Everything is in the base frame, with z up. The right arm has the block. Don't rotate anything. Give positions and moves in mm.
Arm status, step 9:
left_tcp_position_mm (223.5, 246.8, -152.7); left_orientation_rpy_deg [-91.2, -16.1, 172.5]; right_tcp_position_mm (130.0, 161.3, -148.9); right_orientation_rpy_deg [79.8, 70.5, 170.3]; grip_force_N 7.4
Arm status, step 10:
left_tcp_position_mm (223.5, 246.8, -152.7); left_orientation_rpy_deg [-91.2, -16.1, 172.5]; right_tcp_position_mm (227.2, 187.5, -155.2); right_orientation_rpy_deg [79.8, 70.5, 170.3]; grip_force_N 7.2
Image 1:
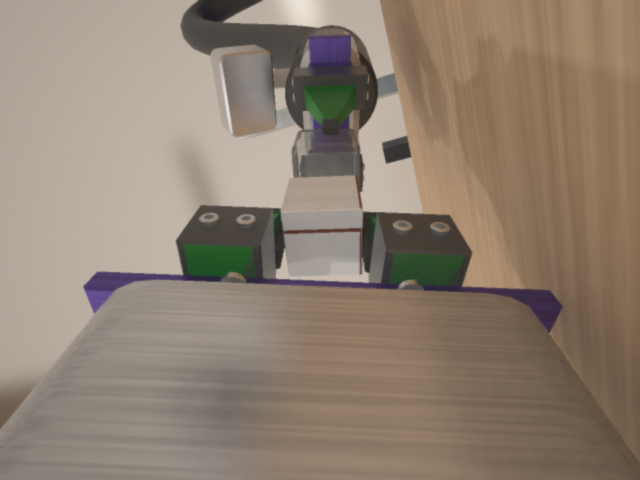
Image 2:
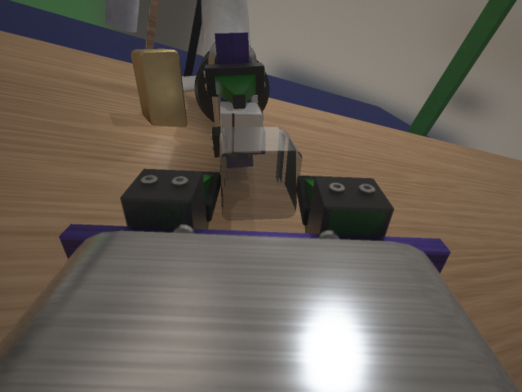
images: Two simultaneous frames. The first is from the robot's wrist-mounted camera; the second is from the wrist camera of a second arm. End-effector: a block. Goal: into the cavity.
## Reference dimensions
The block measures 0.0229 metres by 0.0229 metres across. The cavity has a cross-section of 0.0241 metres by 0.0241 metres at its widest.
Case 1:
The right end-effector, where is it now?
(227.2, 187.5, -155.2)
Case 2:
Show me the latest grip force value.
7.2 N
